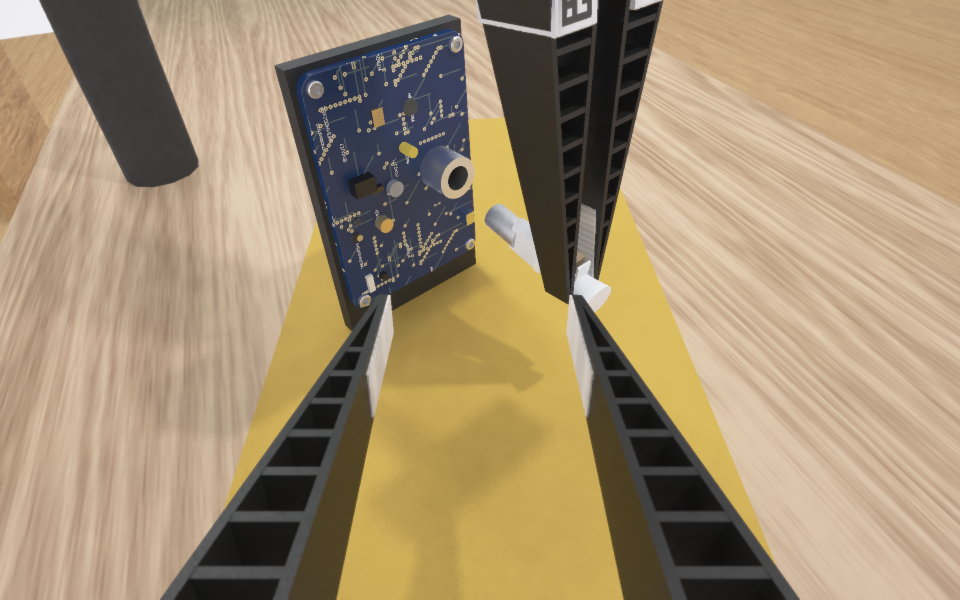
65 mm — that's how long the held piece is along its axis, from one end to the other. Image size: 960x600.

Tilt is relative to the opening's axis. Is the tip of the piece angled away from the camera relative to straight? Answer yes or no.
no
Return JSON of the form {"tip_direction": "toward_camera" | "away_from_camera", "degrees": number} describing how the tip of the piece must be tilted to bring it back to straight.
{"tip_direction": "away_from_camera", "degrees": 7}
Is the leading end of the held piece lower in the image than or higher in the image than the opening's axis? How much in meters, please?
0.0062 m lower
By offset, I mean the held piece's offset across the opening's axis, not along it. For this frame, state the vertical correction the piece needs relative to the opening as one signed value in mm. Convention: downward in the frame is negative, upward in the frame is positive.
+6.2 mm
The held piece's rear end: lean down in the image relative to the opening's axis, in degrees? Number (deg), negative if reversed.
8
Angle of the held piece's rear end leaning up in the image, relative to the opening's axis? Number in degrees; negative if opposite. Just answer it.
-8
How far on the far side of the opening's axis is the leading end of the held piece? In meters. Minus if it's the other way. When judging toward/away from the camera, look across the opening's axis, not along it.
0.0045
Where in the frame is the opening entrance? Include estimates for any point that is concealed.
(458, 178)
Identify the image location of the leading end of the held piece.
(493, 214)
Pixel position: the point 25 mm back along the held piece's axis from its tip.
(531, 245)
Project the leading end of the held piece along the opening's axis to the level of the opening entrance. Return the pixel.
(457, 192)
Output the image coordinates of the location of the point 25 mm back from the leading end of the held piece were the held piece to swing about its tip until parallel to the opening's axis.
(532, 237)
